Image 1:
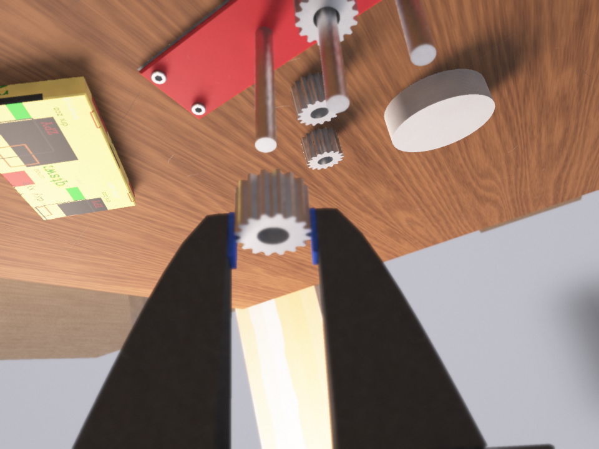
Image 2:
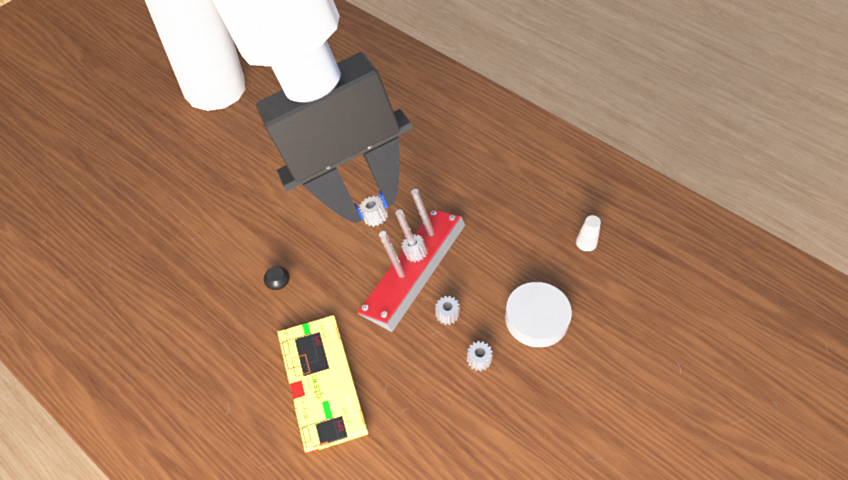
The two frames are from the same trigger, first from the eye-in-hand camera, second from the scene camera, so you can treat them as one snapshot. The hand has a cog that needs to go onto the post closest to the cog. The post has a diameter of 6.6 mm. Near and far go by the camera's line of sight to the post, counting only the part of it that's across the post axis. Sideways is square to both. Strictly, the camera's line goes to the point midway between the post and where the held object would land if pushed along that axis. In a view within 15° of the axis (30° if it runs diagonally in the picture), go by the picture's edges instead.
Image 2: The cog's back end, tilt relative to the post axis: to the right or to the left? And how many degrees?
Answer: 0°

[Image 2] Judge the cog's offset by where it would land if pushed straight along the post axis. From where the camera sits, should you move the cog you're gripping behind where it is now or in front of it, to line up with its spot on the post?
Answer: In front

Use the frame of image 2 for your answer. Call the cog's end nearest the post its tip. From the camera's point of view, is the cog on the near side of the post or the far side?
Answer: The far side.

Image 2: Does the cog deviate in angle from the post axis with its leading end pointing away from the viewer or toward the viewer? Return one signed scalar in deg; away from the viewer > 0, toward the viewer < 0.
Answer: 1
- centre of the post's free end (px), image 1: (265, 145)
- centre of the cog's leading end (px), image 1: (271, 192)
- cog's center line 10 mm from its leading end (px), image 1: (272, 221)
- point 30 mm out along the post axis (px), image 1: (267, 225)
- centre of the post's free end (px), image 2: (382, 233)
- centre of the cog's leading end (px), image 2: (376, 217)
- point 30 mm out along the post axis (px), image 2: (370, 209)
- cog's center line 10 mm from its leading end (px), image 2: (372, 208)
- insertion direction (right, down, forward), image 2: [0.28, 0.66, 0.70]
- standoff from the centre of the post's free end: 19.0 mm
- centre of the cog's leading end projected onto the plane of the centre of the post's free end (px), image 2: (383, 232)
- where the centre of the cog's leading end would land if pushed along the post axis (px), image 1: (270, 143)

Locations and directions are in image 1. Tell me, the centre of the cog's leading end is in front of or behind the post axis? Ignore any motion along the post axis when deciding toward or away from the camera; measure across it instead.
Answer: in front

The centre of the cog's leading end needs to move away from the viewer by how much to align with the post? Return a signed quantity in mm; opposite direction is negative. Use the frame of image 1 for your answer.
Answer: 0.9

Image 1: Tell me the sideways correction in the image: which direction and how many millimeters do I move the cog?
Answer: Left, 1.5 mm

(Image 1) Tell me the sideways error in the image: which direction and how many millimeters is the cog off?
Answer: Right, 1.5 mm
